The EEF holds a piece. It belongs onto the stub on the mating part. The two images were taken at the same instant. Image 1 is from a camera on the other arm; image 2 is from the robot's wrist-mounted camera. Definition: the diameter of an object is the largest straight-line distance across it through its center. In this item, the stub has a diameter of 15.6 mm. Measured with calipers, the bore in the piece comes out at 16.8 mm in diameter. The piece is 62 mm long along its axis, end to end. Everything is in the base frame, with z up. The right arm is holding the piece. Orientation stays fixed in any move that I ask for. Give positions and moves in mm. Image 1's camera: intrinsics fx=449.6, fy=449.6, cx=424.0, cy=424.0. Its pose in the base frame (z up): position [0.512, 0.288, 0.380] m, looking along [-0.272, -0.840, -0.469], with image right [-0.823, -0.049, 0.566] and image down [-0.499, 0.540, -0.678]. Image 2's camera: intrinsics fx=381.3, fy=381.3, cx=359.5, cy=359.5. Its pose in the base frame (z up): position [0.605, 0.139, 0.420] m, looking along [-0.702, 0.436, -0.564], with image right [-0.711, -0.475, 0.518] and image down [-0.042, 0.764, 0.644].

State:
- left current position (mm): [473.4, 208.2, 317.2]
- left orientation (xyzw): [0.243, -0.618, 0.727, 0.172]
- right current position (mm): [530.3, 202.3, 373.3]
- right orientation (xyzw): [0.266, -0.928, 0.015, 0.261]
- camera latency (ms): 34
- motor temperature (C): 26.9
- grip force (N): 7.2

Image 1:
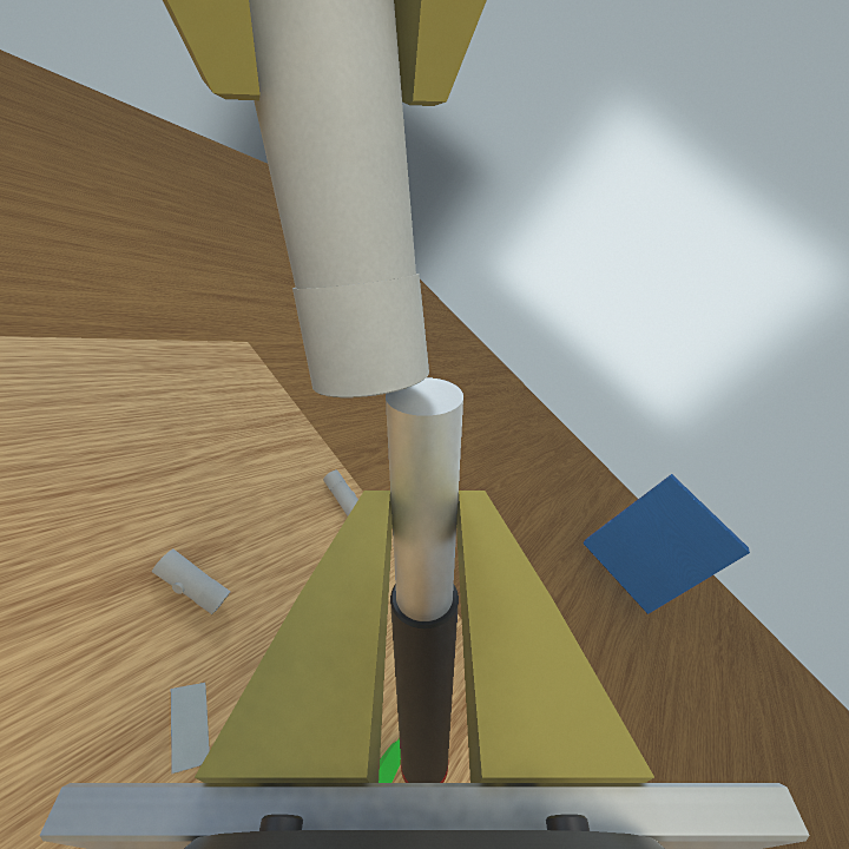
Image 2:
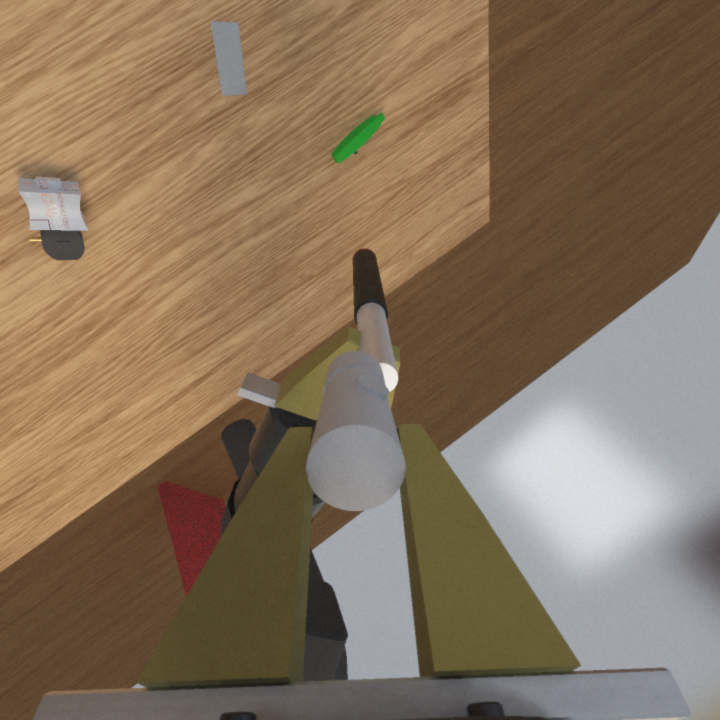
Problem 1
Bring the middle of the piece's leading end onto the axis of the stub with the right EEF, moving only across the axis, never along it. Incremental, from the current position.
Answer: [-8.4, -1.6, 5.7]
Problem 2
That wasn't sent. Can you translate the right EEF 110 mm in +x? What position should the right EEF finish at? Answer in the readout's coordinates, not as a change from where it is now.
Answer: [640.3, 202.3, 373.3]
